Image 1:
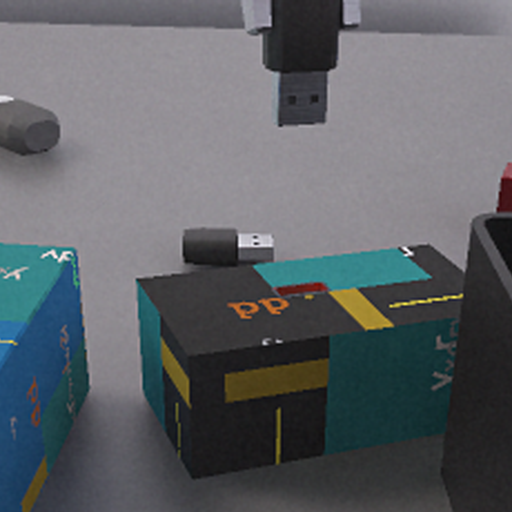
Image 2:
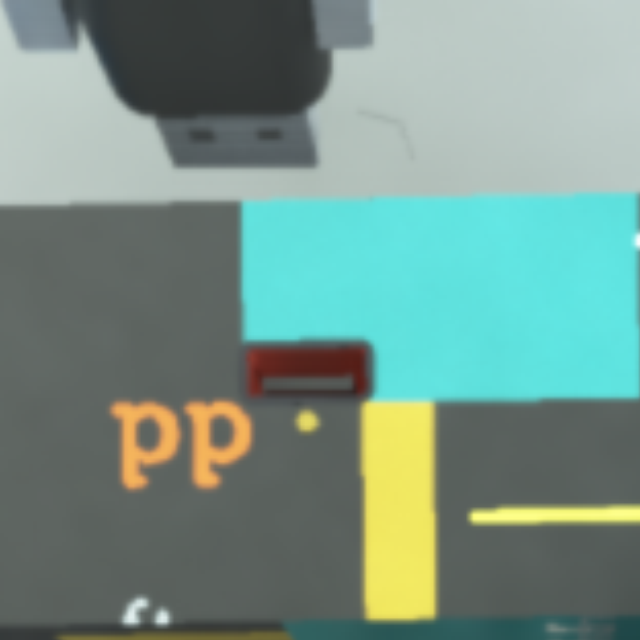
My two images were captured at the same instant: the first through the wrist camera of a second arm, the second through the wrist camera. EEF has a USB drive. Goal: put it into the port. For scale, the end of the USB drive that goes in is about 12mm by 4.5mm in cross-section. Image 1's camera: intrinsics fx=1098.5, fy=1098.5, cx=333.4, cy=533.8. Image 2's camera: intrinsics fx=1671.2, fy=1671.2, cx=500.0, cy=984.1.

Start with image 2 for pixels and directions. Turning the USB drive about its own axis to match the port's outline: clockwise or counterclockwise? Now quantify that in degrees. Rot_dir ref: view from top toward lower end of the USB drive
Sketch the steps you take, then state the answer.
Across its lower end, its midline runs from [173, 142] to [320, 140]
Matched to the port, that would run from [173, 143] to [320, 140]
So it's rolled about 1° clockwise
Answer: 1° counterclockwise

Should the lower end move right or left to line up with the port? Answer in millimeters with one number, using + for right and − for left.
-1.6

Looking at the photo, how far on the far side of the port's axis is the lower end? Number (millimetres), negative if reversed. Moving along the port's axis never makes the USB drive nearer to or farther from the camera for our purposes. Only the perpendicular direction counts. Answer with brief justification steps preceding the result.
Image 2: lower end at [246, 141], port at [306, 372]
Image 1: lower end at [298, 122], port at [301, 289]
Let g be the gap along the axis, d the offset away from image 2's camera, and s the offset to the right in image 2
s ≈ 1.6 mm
In image 2 it looks 18.1 mm out along the axis: 0.35 g + 0.93 d - 0.01 s = 18.1
In image 1 it looks 37.5 mm out along the axis: 0.92 g + 0.3 d + 0.26 s = 37.5
Solving: g = 38.7 mm, d = 4.9 mm
Answer: 4.9

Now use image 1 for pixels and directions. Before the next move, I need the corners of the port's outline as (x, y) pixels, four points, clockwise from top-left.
[274, 288], [320, 282], [328, 290], [281, 296]

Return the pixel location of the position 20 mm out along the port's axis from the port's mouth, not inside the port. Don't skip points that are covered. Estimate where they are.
[303, 210]

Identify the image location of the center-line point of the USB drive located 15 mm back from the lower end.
[300, 53]

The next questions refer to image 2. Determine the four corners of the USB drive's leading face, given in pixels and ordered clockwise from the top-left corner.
[173, 114], [320, 113], [320, 168], [173, 170]

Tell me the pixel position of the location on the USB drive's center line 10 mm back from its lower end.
[225, 76]

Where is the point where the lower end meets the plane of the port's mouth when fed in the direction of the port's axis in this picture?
[307, 325]

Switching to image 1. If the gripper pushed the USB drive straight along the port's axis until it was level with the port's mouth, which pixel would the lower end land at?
[294, 281]

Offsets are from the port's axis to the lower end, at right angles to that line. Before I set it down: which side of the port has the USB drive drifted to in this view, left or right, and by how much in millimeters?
Left, 1.7 millimeters

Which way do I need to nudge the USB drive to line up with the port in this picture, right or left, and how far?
Right, 1.7 mm
